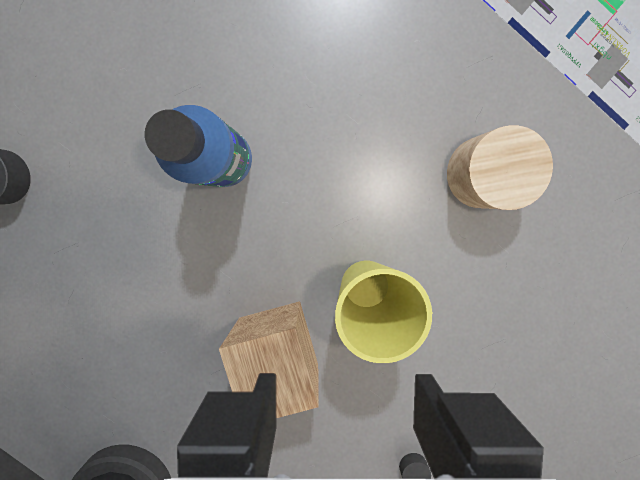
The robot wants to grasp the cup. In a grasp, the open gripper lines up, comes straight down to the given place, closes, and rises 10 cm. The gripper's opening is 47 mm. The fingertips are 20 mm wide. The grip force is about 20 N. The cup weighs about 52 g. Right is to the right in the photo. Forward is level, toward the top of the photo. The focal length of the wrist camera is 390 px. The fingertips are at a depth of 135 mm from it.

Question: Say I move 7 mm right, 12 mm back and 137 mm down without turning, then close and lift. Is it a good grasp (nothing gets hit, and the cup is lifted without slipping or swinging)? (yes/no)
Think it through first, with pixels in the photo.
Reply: Open fingertips: (306, 315) and (374, 315)
Their height above the table: 77 mm
Way in: clear.
The fingers overlap it by 16 mm from their tips.
Width at the pads: 8 mm
Once gripped, the pads press on it about 10° from head-on.
Weight: about 52 g
Center of mass: (373, 298), 29 mm horizontally from the middle of where it's gripped
The pads can hold that.
Answer: yes

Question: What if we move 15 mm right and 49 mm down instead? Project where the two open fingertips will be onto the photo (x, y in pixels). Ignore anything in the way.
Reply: (319, 346) and (419, 346)

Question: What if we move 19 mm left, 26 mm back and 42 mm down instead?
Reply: (246, 405) and (349, 406)

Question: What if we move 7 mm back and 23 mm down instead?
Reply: (282, 387) and (398, 388)
